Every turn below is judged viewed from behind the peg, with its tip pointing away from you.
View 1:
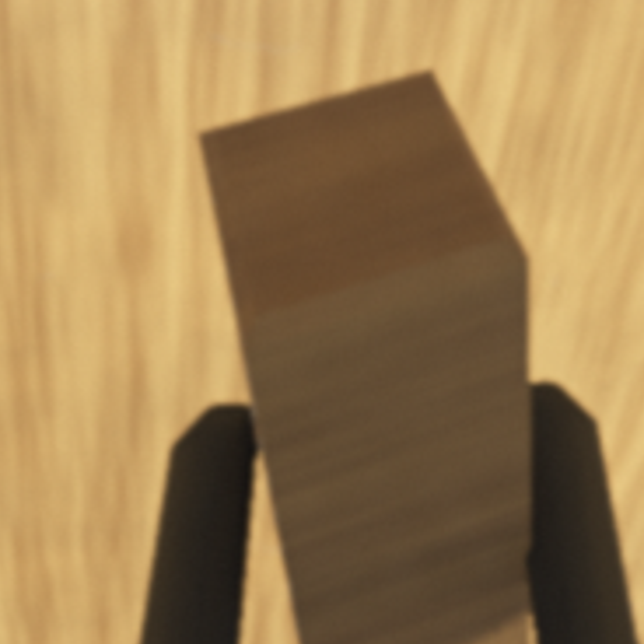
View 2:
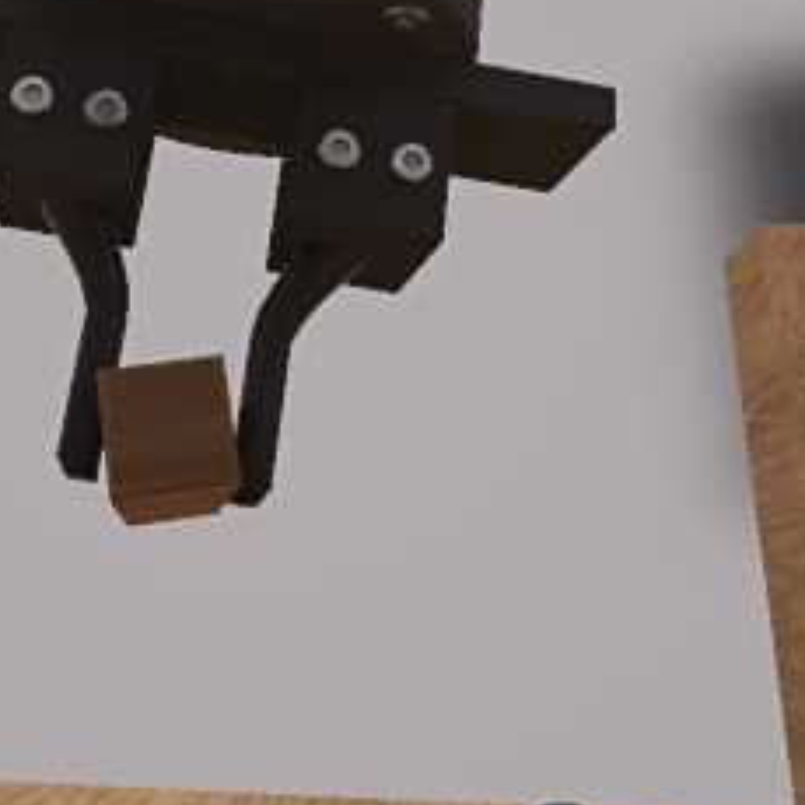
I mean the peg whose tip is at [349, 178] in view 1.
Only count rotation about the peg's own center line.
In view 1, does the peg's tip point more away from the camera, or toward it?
Toward

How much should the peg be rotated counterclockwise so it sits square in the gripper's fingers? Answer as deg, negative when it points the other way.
16.8

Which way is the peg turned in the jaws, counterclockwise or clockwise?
Clockwise
